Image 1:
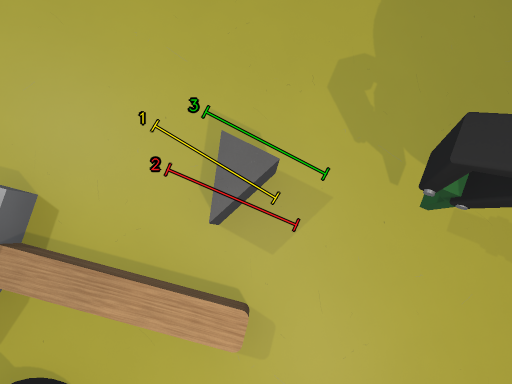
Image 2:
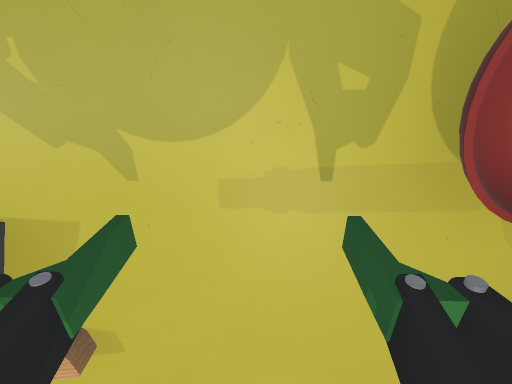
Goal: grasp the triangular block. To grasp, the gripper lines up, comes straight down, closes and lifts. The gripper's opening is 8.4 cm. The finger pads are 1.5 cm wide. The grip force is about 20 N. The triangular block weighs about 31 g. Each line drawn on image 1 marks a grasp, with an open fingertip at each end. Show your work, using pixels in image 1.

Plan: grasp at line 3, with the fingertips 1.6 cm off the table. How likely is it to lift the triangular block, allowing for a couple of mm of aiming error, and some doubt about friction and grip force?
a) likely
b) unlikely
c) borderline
Open fingertips: (205, 111) and (325, 174)
Way in: clear.
Between the pads: nothing. They close 0.3 cm to the side of it.
Answer: b
